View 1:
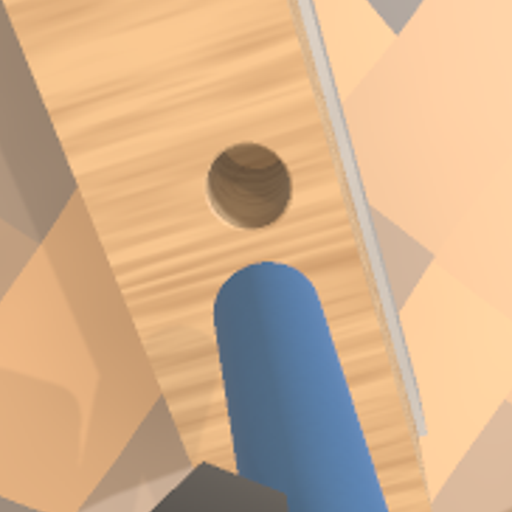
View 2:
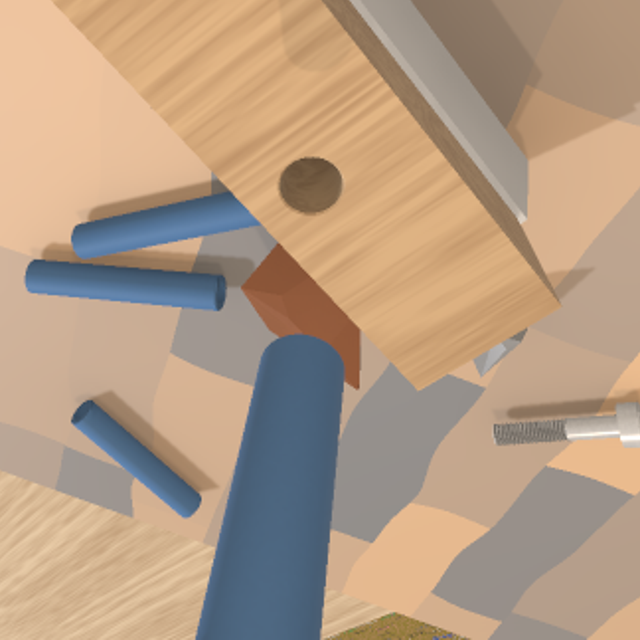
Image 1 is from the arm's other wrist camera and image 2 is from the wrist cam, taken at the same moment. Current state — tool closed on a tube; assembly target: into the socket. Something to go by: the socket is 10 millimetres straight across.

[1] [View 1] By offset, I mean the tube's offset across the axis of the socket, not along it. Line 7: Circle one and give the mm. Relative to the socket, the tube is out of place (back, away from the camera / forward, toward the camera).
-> Forward, toward the camera, 0.7 mm
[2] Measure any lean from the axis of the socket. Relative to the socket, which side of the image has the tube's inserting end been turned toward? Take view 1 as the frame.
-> Left
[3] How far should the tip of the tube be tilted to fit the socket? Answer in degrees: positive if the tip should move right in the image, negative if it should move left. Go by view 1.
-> +7°
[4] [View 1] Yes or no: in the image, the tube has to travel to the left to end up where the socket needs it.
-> Yes
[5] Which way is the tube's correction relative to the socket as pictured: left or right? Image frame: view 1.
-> Left
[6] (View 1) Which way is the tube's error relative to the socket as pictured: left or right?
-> Right
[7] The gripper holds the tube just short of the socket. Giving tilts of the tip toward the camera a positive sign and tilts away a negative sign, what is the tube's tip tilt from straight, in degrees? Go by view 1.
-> +3°
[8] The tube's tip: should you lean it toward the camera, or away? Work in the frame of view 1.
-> away
